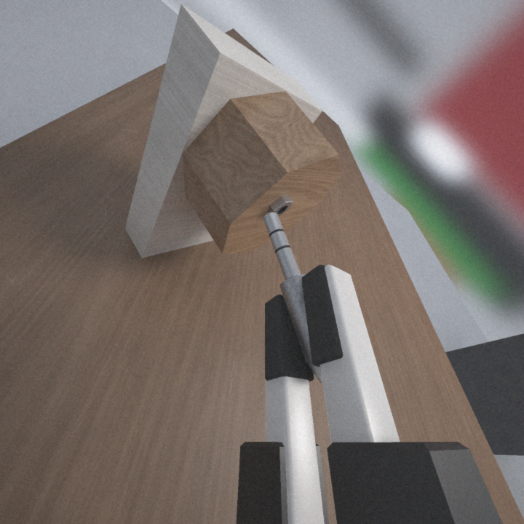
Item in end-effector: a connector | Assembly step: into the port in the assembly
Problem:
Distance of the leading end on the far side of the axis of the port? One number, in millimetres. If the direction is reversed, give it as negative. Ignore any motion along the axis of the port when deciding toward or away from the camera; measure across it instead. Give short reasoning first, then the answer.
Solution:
Leading end at [269, 215], port at [282, 210]
Gap along the axis ≈ 7.0 mm
Pushed straight in, it lands at [260, 202]
Its miss has a component of 19.0 px closer to the camera
Scale that way ≈ 0.73 px/mm
Offset = 19.0 / 0.73 = 26.0 mm
So: -26.0

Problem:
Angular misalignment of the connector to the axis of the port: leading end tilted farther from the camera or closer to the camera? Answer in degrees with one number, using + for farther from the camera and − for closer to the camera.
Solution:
15

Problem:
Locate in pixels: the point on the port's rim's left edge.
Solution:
[276, 214]

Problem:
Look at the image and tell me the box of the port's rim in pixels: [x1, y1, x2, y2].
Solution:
[276, 205, 287, 214]

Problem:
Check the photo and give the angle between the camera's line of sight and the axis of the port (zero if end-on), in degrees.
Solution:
72

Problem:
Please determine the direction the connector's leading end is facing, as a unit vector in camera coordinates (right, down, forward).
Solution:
[-0.30, -0.88, 0.37]

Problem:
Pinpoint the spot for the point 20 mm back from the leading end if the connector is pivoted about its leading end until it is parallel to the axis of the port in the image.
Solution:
[297, 254]
